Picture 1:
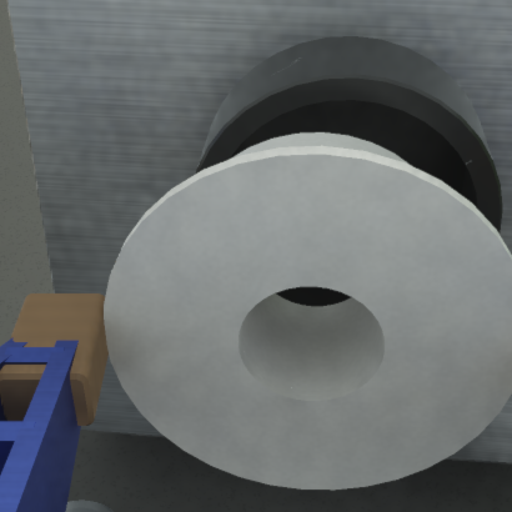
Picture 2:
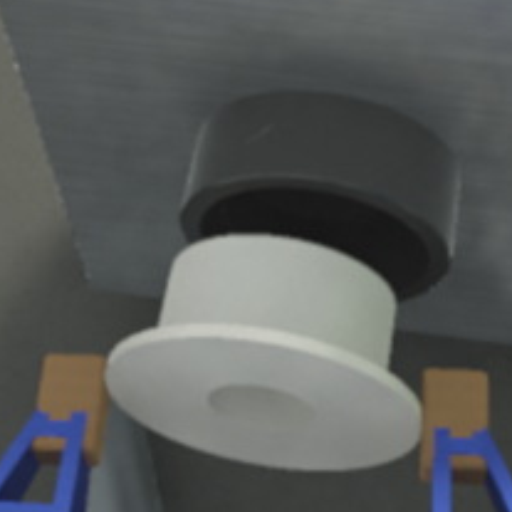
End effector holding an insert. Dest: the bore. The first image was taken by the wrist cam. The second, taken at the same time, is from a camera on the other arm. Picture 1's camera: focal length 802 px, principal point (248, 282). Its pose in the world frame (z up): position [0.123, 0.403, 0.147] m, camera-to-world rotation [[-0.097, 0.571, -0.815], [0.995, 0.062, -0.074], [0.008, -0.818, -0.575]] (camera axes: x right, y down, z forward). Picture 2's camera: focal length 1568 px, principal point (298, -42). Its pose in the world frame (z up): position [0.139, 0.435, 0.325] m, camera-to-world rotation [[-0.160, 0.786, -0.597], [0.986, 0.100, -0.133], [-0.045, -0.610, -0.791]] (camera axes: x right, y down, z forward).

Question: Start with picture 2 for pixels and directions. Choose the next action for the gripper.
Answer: Shift the insert 0.38 cm right. Then guide it straight in.
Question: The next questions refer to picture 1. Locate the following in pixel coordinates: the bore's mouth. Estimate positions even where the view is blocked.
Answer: (342, 225)
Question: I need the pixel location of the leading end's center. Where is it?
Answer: (315, 256)
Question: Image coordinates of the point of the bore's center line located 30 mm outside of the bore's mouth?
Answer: (342, 353)
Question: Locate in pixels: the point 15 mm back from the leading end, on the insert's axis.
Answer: (312, 319)
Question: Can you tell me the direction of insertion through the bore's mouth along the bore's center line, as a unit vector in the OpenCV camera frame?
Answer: [0.10, -0.57, 0.82]
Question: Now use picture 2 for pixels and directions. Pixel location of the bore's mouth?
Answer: (313, 246)
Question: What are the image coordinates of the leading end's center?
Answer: (283, 291)
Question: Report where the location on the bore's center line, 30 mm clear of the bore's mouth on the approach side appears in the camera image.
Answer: (284, 416)
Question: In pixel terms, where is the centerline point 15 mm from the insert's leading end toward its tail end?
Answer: (267, 376)
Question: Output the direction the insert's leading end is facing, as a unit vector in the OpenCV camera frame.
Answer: [0.16, -0.78, 0.60]
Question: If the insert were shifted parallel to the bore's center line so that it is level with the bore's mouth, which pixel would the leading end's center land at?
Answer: (291, 243)
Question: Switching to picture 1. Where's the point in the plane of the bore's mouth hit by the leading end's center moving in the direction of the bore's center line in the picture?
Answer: (317, 223)
